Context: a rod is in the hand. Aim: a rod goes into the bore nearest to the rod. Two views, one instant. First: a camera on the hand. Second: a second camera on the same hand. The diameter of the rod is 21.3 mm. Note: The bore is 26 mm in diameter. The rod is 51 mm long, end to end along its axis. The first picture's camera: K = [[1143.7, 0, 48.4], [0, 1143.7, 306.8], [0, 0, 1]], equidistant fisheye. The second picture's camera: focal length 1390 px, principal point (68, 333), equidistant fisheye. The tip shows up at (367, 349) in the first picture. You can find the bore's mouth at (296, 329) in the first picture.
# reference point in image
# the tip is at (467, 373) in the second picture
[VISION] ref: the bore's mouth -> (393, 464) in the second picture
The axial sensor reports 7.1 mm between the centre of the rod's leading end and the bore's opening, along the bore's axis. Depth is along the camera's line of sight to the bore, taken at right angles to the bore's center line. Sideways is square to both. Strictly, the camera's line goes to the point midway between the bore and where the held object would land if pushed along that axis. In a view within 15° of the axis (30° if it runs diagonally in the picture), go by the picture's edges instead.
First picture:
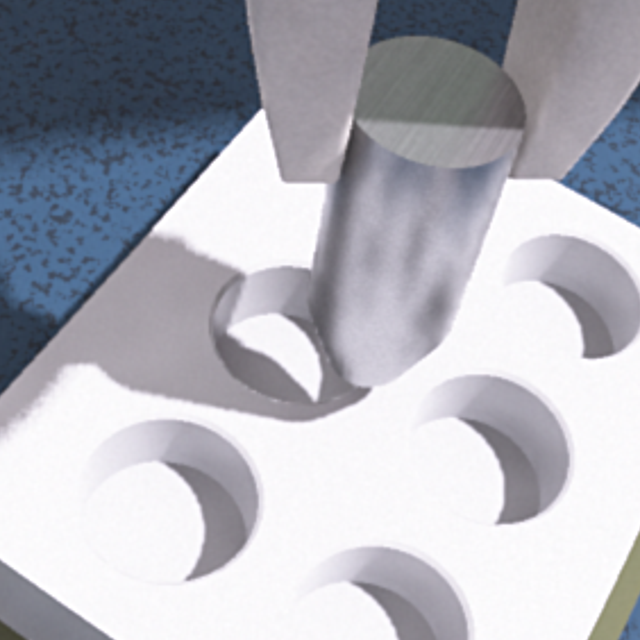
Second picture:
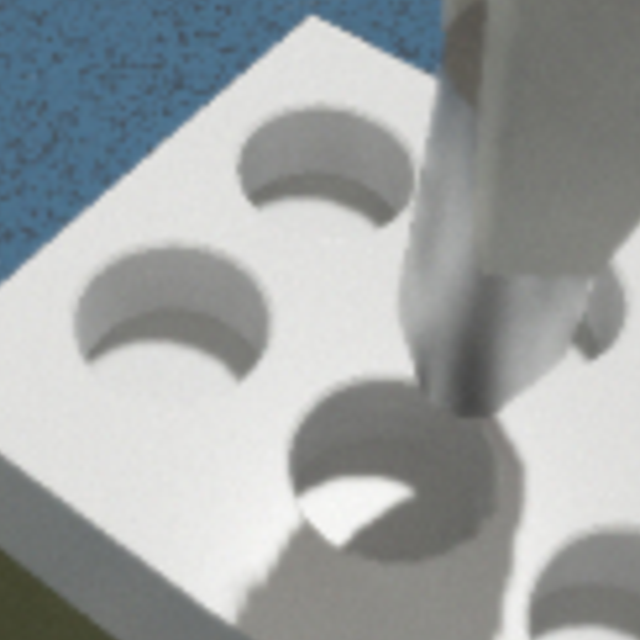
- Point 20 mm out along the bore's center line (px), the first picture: (316, 249)
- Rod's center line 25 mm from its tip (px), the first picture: (397, 244)
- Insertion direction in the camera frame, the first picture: [0.03, 0.58, 0.81]
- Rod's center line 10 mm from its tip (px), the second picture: (481, 325)
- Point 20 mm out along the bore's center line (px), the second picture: (416, 366)
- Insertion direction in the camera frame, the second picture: [0.06, 0.61, 0.79]
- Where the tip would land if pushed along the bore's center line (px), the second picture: (457, 406)
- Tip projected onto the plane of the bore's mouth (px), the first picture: (358, 375)
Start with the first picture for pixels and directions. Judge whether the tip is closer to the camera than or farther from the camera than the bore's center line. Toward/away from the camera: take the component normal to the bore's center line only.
Closer
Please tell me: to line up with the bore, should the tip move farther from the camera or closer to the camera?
Farther
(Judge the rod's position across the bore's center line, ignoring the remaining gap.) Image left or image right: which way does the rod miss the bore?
Image right
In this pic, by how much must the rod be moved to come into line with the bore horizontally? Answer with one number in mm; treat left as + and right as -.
+11 mm
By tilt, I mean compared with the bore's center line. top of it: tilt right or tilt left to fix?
right
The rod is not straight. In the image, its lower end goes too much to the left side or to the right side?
right
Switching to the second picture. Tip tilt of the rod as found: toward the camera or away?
As found, the tip is tilted 2° away from the camera.
